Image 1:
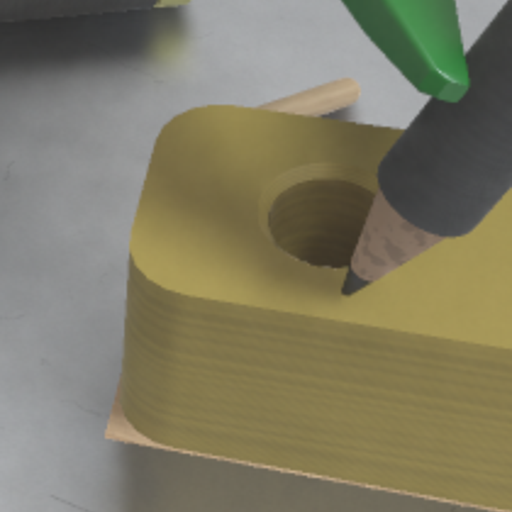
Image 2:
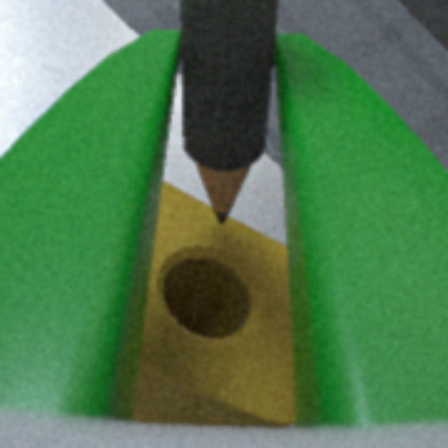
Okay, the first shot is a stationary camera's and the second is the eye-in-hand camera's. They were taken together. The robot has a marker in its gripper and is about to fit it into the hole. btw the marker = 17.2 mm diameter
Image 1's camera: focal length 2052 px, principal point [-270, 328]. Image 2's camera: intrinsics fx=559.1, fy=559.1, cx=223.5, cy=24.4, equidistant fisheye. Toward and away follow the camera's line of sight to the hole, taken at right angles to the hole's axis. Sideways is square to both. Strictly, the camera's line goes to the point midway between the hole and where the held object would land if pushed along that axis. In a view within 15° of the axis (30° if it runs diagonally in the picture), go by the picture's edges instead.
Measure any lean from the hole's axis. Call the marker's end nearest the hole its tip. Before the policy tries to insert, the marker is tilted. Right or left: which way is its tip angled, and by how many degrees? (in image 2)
Right, 20 degrees
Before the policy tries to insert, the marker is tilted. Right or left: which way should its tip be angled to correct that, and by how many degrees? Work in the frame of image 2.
Left, 20 degrees
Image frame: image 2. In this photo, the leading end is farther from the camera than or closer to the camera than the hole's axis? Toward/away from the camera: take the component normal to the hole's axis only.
farther
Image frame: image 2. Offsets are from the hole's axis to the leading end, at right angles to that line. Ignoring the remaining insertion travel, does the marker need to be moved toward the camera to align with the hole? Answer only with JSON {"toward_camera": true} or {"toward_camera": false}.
{"toward_camera": true}
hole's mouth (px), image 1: [331, 214]
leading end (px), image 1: [345, 292]
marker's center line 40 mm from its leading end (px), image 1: [481, 130]
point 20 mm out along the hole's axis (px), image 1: [346, 129]
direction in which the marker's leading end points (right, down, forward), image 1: [-0.27, 0.58, 0.77]
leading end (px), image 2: [221, 221]
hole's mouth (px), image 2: [211, 292]
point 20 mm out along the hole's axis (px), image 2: [250, 245]
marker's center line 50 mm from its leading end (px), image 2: [227, 40]
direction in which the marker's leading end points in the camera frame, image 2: [-0.02, 0.87, 0.49]
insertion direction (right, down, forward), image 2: [-0.39, 0.77, 0.50]
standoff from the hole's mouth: 1.8 mm
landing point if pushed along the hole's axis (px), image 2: [218, 225]
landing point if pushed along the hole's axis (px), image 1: [344, 299]
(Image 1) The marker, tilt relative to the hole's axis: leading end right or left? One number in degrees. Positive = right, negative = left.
-21
